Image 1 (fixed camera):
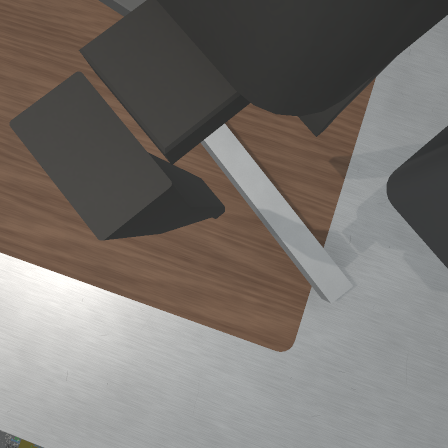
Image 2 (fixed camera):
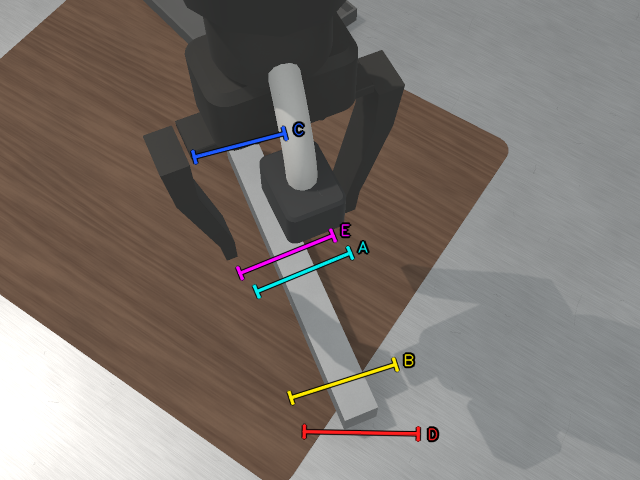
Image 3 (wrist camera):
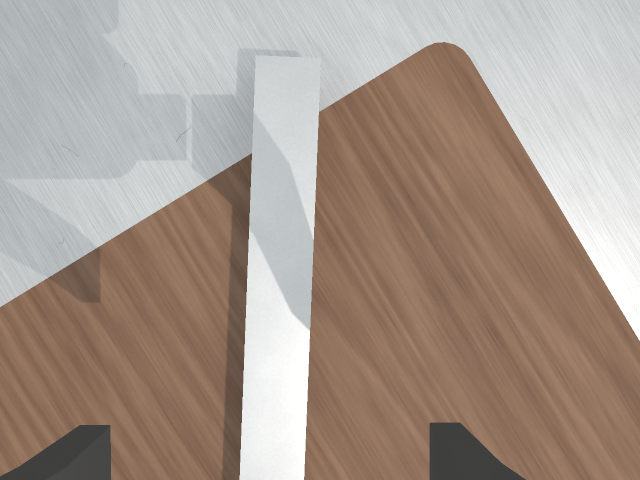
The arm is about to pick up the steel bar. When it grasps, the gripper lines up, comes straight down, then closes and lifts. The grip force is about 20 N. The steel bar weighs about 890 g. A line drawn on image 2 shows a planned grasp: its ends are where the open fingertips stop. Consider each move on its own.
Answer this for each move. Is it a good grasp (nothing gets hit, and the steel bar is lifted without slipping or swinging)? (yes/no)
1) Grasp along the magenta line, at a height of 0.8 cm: yes
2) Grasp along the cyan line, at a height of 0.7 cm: yes
